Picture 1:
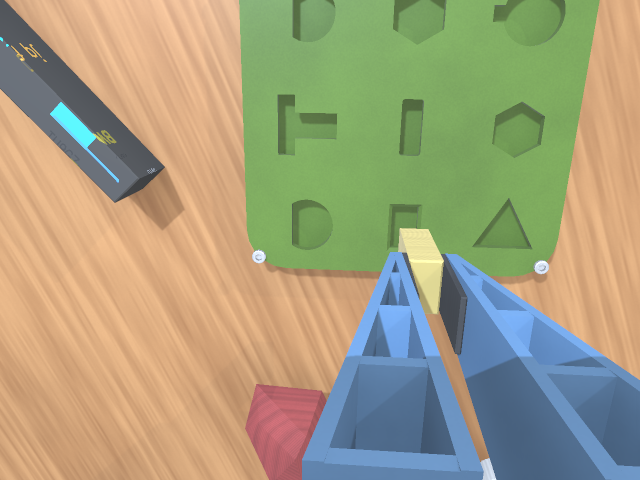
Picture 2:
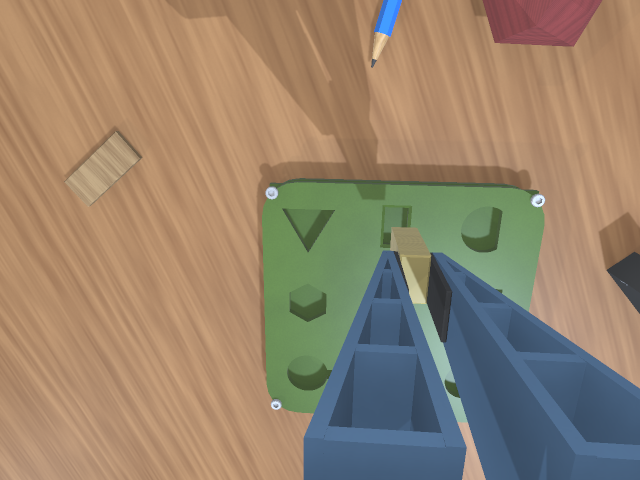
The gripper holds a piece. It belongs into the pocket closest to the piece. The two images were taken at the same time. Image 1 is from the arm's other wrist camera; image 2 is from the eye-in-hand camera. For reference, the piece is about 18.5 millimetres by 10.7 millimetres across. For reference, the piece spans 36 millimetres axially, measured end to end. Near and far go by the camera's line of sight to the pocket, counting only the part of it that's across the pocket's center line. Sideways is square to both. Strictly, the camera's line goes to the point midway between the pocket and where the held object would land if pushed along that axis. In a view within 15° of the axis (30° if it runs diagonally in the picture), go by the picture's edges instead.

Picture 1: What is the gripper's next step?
It's lined up and straight, so guide it straight in.
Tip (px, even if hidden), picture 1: (412, 251)
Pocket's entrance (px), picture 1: (404, 228)
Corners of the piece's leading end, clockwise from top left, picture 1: (401, 229), (426, 230), (422, 272), (398, 271)
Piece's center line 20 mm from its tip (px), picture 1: (418, 270)
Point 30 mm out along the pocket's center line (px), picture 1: (411, 250)
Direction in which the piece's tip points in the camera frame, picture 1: [0.07, -0.31, 0.95]
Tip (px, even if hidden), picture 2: (402, 247)
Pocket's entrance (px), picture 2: (395, 227)
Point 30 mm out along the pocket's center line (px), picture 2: (402, 246)
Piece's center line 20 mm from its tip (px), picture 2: (408, 264)
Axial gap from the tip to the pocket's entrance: 31 mm
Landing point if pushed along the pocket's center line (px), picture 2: (395, 227)
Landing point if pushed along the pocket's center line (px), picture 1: (404, 228)
